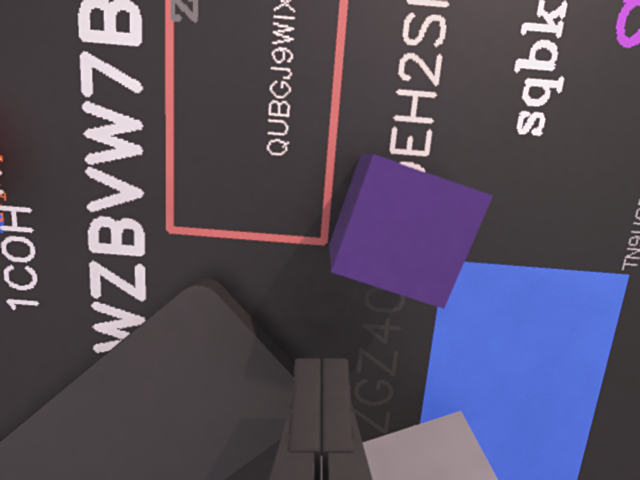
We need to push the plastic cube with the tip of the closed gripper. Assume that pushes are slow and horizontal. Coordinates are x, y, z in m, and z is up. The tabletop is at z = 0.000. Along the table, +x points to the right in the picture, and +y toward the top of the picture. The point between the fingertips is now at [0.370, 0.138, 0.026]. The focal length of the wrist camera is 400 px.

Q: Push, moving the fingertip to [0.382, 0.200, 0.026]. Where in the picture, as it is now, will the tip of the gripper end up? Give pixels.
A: [361, 196]

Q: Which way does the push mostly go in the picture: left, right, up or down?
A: up

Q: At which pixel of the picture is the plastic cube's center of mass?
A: [398, 223]

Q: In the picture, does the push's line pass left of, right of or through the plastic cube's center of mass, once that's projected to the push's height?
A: Left of it

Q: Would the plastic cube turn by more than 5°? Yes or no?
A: Yes

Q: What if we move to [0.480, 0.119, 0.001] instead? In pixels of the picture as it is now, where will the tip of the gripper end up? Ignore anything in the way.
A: [589, 385]

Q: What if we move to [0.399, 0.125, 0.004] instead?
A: [393, 375]

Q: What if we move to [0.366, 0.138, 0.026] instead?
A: [311, 375]

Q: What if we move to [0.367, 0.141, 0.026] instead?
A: [312, 367]
